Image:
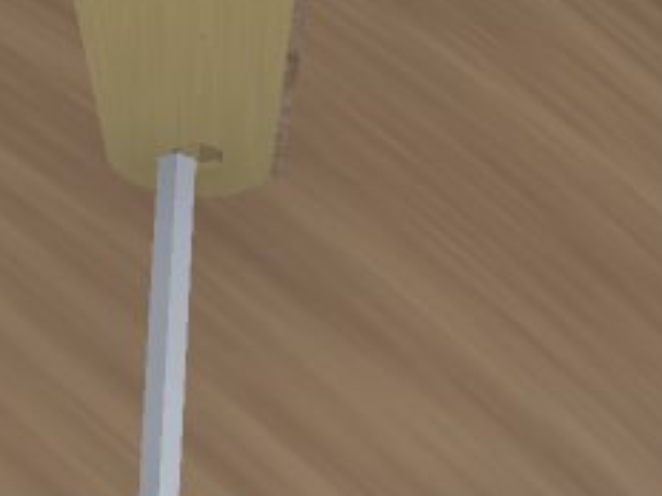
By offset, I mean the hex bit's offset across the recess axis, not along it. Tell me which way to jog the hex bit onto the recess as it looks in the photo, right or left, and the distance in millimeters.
Right, 2.8 millimeters
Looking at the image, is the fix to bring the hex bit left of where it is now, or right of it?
The fix is to bring it right.
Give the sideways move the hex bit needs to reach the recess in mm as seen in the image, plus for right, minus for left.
+2.8 mm
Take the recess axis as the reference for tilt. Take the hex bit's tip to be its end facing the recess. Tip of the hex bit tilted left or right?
Left
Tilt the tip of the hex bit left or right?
Right
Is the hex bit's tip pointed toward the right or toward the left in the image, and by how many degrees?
Toward the left, 2°
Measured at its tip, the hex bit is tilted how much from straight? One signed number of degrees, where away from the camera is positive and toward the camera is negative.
-2°
